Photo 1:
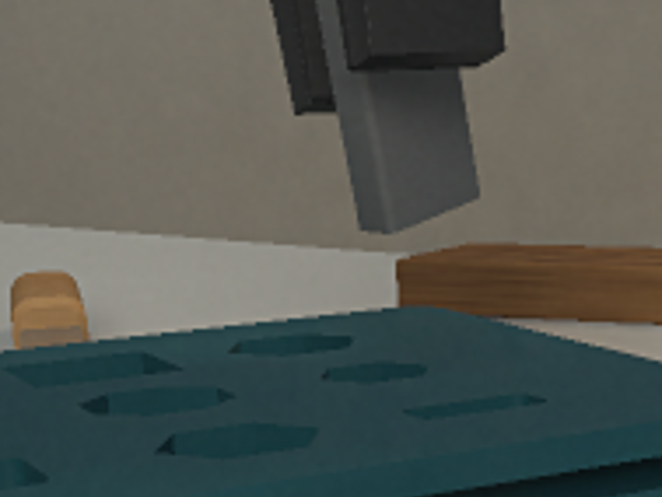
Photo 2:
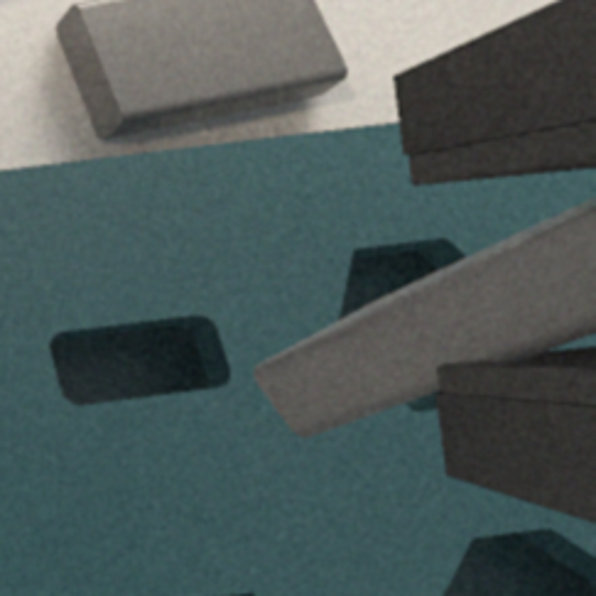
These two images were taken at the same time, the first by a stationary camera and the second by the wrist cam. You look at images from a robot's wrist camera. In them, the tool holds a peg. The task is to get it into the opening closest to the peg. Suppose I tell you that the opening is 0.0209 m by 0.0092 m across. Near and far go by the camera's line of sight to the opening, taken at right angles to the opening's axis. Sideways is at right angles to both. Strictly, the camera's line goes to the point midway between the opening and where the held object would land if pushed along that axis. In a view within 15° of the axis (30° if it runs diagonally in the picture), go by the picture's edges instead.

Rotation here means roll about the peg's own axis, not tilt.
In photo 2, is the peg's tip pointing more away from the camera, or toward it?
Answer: Away

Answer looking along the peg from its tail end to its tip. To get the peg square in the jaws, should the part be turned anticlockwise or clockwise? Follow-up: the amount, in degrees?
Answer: 17° clockwise

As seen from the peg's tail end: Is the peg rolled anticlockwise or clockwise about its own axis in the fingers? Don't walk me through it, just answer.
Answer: Anticlockwise

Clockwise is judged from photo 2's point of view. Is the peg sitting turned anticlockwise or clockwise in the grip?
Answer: Anticlockwise
